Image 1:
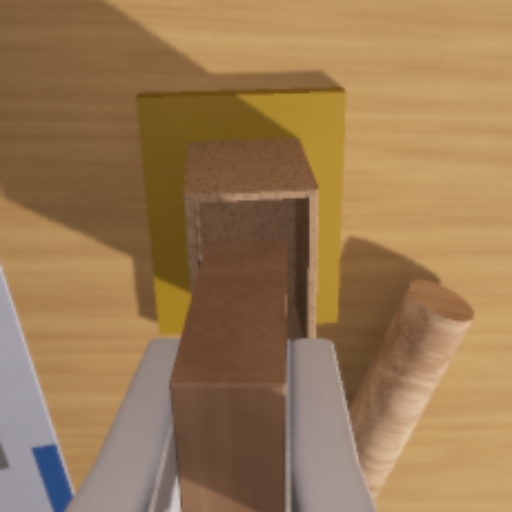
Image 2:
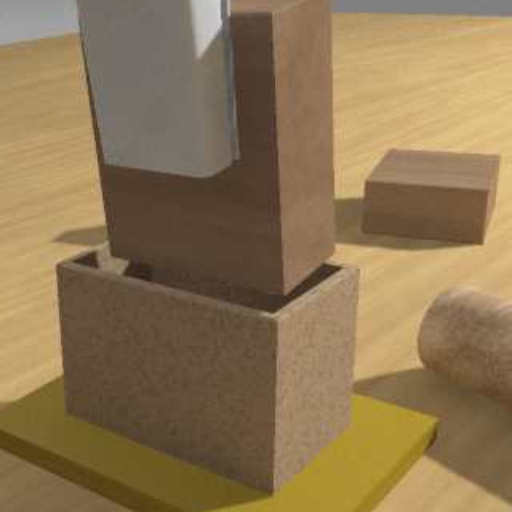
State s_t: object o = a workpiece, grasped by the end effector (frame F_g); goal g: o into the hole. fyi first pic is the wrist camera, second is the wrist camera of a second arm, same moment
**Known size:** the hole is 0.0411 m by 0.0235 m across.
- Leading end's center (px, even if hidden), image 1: (248, 310)
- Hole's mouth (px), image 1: (254, 286)
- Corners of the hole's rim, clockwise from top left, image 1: (193, 203), (309, 197), (307, 359), (204, 367)
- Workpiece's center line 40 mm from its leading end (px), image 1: (232, 462)
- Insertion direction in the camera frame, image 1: [-0.12, -0.39, 0.91]
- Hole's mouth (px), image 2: (203, 264)
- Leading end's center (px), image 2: (218, 256)
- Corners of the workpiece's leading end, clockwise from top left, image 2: (114, 257), (166, 224), (331, 255), (283, 296)
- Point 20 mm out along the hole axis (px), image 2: (202, 151)
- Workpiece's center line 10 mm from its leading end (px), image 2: (214, 201)
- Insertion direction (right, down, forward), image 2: [0.06, 0.93, 0.36]
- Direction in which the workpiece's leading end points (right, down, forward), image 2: [0.14, 0.89, 0.44]
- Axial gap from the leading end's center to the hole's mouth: 2.7 mm
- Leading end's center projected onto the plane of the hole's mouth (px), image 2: (218, 271)
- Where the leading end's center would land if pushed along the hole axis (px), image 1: (247, 303)
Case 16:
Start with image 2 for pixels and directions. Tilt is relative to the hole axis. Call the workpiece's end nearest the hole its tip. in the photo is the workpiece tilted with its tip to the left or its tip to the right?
right
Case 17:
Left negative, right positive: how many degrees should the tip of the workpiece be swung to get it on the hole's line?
-4°
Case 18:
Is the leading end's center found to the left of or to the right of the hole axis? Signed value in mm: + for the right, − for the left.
+2.7
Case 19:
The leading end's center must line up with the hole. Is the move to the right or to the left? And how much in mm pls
Left, 2.7 mm
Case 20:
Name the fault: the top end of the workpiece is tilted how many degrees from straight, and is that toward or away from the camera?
5 degrees toward the camera
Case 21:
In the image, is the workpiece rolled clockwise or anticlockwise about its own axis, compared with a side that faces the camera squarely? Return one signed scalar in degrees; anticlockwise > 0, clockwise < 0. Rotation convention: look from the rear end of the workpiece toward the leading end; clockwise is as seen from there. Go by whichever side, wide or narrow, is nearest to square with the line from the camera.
-35
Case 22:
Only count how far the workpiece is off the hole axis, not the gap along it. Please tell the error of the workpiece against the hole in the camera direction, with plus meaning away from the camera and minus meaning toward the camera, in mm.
-3.6 mm
